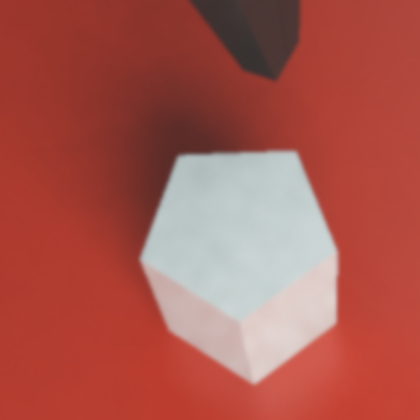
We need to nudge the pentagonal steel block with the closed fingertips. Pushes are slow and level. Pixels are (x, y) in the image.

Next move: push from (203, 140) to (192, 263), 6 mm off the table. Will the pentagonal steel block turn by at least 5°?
Yes
